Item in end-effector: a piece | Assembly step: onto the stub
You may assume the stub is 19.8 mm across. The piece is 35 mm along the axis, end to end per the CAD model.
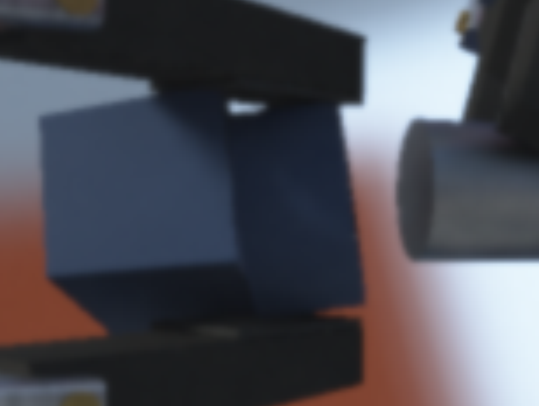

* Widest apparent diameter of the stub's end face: 144 px
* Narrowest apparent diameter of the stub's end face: 39 px
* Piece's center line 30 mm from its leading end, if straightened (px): [110, 198]
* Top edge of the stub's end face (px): [415, 117]
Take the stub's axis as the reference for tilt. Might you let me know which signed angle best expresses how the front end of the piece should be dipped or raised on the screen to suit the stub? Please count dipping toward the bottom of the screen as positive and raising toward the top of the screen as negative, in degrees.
+8°
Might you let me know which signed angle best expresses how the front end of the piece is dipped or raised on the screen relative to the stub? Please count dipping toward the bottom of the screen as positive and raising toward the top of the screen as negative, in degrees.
-8°
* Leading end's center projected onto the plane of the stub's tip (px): [413, 206]
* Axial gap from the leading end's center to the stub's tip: 8.2 mm
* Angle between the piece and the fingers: 48°
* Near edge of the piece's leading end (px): [352, 209]
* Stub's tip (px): [414, 190]
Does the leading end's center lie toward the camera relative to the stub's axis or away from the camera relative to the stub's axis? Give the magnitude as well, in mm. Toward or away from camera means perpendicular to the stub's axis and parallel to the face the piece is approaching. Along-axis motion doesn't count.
Away, 0.4 mm
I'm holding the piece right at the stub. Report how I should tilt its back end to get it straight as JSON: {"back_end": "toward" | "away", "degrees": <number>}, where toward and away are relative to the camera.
{"back_end": "toward", "degrees": 13}
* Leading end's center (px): [353, 204]
